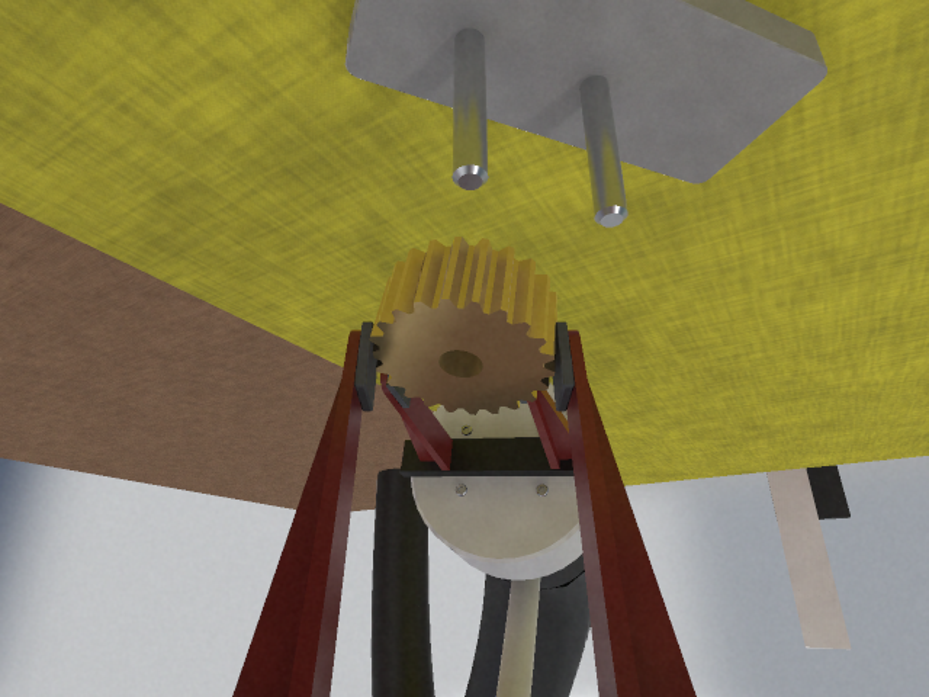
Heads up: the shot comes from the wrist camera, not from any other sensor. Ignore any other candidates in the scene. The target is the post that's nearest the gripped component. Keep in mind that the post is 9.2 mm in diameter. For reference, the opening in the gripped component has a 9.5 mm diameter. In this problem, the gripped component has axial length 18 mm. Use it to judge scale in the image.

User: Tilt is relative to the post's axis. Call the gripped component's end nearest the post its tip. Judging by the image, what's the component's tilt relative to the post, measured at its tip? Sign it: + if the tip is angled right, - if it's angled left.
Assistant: 7°
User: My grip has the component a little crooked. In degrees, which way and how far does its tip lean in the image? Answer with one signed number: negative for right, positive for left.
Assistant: -7°
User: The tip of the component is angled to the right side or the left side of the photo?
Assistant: It is angled to the right side.
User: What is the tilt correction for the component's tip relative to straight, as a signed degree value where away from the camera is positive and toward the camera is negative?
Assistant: -14°
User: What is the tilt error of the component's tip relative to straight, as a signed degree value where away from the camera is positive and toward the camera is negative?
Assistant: +14°
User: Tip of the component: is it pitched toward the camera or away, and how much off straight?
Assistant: Away, 14°
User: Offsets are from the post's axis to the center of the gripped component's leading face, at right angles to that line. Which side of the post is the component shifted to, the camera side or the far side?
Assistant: The far side, 1.6 mm.
